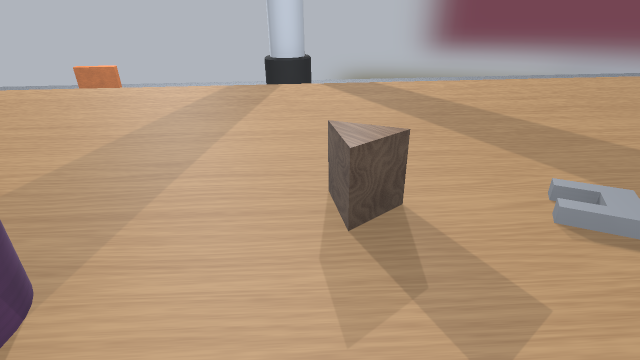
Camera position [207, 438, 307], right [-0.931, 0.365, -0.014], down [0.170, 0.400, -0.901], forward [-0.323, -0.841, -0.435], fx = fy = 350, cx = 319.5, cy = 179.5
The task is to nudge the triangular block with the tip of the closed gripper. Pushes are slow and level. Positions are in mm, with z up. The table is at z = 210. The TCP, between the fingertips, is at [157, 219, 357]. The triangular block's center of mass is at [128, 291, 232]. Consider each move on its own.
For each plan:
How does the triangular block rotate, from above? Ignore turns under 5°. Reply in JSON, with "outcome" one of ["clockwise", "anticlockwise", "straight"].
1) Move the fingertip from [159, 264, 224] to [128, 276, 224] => {"outcome": "clockwise"}
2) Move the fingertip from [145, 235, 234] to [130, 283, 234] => {"outcome": "straight"}
